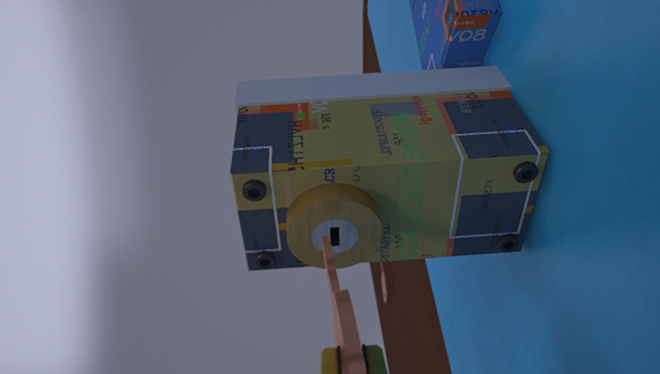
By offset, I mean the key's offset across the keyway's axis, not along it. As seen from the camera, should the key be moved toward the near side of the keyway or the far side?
far
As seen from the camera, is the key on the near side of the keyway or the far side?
near
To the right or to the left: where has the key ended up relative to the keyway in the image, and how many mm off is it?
To the left, 2.5 mm
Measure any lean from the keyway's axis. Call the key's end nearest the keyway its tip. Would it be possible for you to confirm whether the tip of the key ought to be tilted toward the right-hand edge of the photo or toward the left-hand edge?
It ought to be tilted toward the right-hand edge.
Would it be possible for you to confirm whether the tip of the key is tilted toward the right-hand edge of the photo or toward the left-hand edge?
It is tilted toward the left-hand edge.
